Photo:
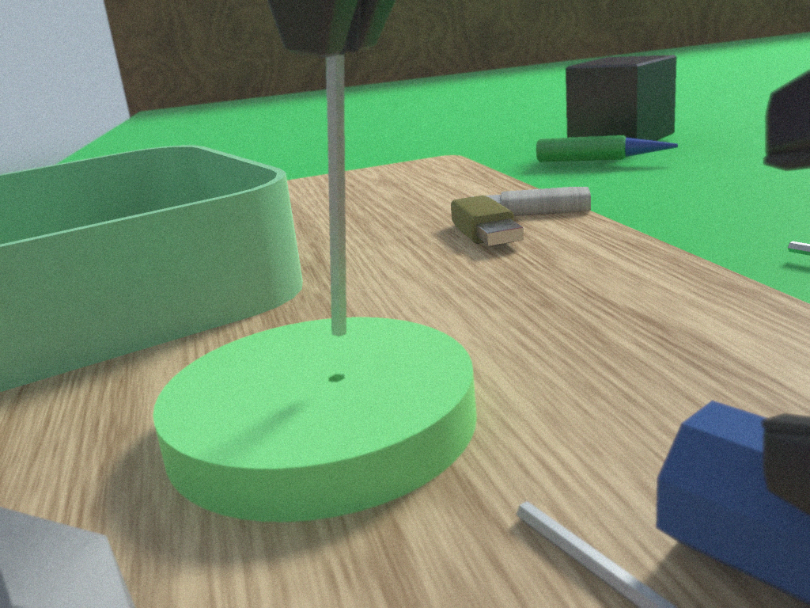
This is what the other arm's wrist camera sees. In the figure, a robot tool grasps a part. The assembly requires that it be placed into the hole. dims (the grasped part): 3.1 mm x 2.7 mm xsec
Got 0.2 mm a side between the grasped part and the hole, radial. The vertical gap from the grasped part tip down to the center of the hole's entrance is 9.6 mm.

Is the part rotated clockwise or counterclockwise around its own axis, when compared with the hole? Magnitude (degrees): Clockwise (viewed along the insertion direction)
Can't tell exactly from this view: somewhere between 12 degrees clockwise and 17 degrees counterclockwise. I'd look again from closer, or from another side.
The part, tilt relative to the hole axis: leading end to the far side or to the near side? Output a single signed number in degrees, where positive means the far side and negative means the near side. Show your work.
If it were straight, the part would be seen about 67° from end-on
It's seen about 60° from end-on
Its top leans 67 - 60 = 7° to the near side, so its leading end points to the far side
=> 7
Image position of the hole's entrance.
[336, 377]
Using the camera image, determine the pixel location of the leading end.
[339, 333]
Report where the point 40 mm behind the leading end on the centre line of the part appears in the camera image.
[335, 122]
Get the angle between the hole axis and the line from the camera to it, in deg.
64 degrees
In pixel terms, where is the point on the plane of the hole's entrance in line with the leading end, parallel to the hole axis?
[345, 378]
